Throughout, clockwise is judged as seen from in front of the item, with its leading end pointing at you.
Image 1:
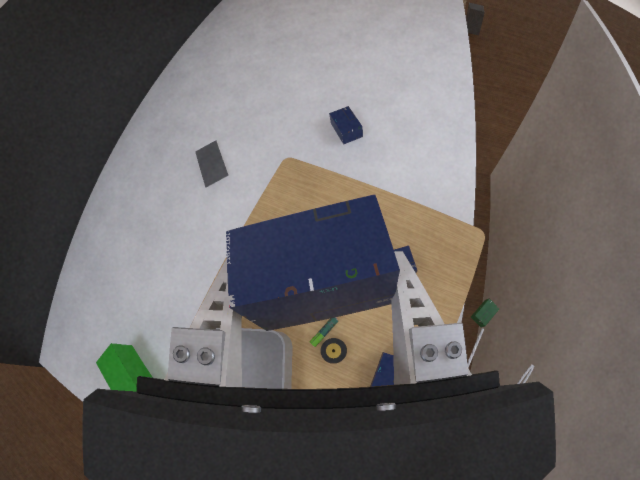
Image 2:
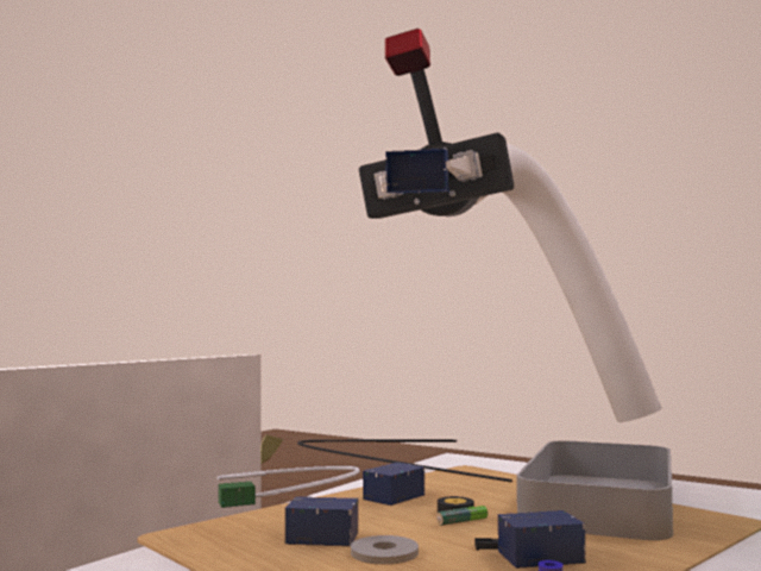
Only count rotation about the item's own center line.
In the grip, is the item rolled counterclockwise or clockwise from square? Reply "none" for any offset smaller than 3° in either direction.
clockwise
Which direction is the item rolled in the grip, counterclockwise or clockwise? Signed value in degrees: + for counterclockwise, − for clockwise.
-10
